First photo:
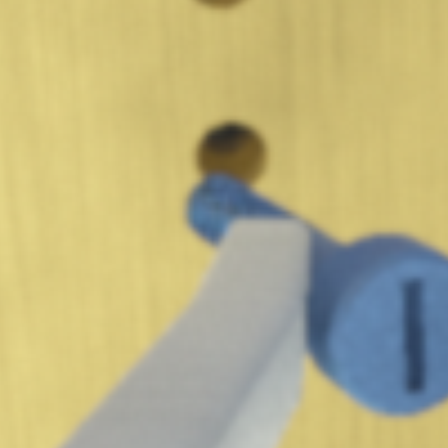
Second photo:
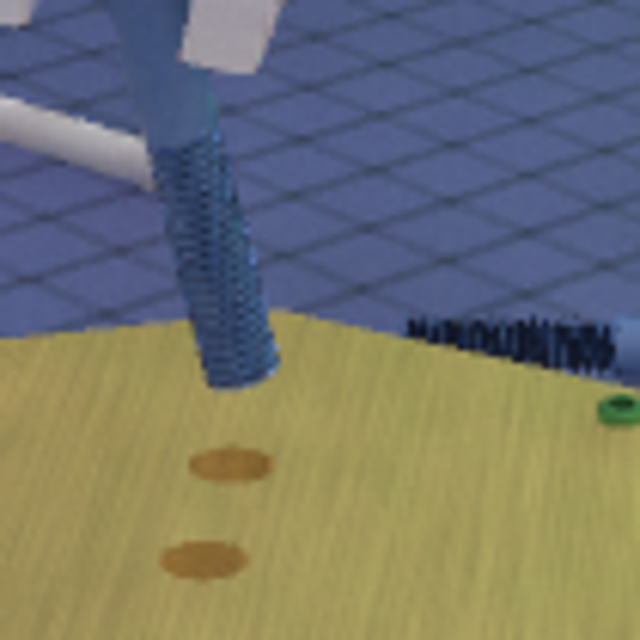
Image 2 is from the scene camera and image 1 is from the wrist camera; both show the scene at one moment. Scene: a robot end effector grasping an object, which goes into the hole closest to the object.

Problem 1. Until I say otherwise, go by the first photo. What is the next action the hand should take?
Tilt the object's tail end 16° left, pivoting on its tip. Move the object 3.0 mm right and 0.6 mm away from the camera. Then slide it straight in.

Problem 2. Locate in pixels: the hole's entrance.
(231, 157)

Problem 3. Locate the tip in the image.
(216, 207)

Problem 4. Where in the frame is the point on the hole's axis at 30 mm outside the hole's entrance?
(249, 232)

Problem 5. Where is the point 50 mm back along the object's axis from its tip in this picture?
(396, 324)

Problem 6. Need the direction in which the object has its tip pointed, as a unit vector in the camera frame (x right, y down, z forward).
[-0.41, -0.25, 0.88]

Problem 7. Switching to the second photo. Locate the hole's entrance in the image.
(203, 560)

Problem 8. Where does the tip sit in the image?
(243, 373)

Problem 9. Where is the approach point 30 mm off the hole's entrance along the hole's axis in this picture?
(217, 285)

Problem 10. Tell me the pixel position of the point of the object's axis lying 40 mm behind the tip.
(152, 17)

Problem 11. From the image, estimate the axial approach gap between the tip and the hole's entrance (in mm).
20.6 mm

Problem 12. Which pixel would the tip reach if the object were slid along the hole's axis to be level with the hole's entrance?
(233, 562)

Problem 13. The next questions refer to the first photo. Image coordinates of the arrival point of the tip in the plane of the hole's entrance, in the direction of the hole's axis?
(206, 158)

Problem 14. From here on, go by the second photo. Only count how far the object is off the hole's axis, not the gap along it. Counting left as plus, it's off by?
-3.1 mm
